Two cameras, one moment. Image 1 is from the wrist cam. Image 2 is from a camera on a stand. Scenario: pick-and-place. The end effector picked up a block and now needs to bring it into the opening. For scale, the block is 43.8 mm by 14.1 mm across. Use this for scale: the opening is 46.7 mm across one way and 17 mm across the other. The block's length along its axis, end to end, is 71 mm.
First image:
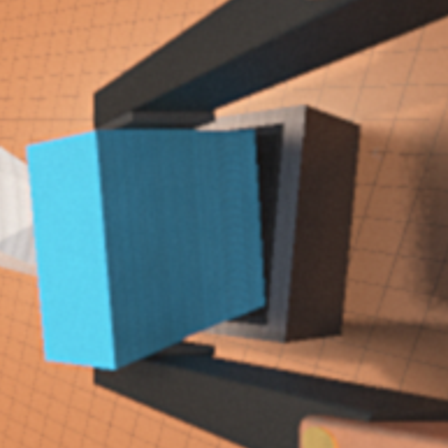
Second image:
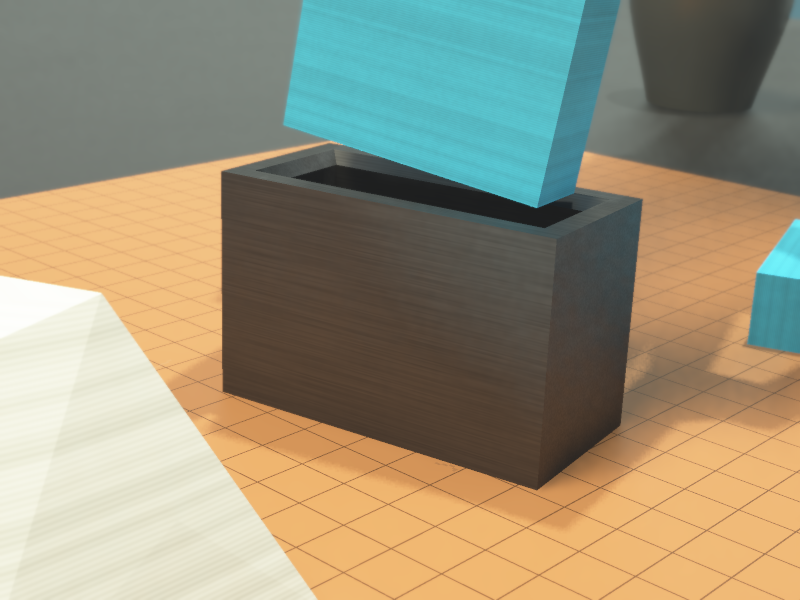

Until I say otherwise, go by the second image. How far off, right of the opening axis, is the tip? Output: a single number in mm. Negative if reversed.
-0.4
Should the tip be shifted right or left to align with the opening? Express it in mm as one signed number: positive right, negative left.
+0.4
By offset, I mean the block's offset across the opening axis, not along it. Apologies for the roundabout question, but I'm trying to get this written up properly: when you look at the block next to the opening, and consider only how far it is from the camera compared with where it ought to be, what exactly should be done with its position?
Move it closer to the camera
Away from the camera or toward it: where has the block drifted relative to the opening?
Away from it
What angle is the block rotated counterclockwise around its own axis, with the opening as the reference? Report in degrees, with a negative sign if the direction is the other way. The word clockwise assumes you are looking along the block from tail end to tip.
+4
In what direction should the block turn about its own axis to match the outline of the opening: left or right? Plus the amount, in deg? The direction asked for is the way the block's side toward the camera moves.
4° left
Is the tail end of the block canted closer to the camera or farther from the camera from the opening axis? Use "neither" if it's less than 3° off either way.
neither
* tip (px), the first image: [226, 220]
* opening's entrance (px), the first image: [227, 225]
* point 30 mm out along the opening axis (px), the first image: [166, 220]
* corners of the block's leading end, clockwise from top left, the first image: [189, 140], [253, 129], [264, 304], [200, 302]
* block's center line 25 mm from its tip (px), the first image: [181, 229]
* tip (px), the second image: [426, 158]
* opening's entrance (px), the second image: [428, 184]
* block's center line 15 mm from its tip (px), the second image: [445, 62]
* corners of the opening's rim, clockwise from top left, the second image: [272, 170], [336, 152], [591, 199], [538, 222]
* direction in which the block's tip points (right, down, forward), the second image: [-0.18, 0.92, 0.34]
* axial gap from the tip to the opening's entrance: 3.6 mm
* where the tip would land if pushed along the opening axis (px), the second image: [425, 181]
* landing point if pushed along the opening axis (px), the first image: [232, 221]
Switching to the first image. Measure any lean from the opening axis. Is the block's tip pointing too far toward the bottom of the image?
No
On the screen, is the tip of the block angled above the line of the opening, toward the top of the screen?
Yes
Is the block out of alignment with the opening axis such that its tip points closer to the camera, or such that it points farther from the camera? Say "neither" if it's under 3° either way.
farther
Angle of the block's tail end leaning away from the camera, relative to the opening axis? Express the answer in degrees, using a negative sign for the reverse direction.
-4
